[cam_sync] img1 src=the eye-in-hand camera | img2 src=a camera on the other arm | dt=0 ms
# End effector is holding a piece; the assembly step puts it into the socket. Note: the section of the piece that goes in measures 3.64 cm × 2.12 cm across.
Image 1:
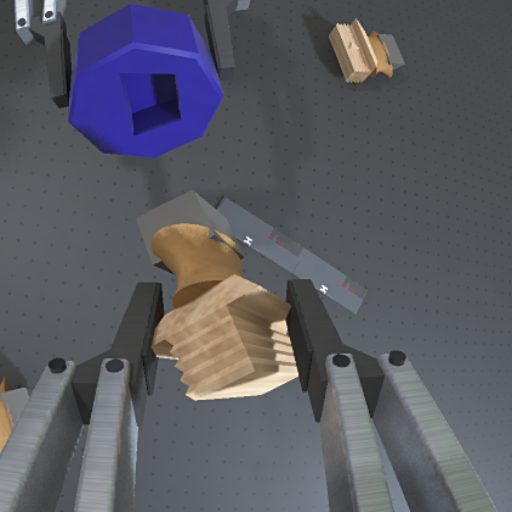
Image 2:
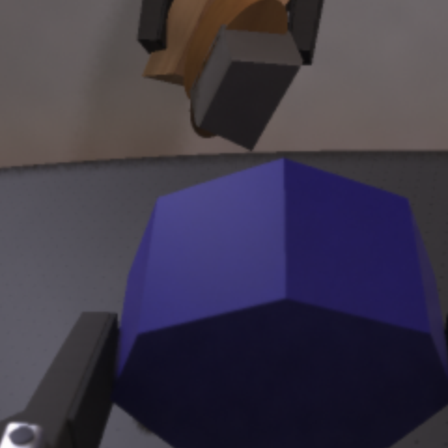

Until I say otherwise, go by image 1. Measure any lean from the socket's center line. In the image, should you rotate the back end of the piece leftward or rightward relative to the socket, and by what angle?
Leftward, 12°
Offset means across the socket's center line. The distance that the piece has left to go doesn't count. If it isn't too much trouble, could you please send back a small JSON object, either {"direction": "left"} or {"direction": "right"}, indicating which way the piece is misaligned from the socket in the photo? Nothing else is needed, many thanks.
{"direction": "right"}
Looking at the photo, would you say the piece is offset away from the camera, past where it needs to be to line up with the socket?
Yes
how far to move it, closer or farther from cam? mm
closer, 2.2 mm
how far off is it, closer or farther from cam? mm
farther, 2.2 mm
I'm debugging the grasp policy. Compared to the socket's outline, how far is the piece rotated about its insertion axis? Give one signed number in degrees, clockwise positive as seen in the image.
-26°
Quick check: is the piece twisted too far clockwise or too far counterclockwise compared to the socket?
counterclockwise
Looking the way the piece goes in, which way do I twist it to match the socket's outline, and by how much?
Clockwise, 26°
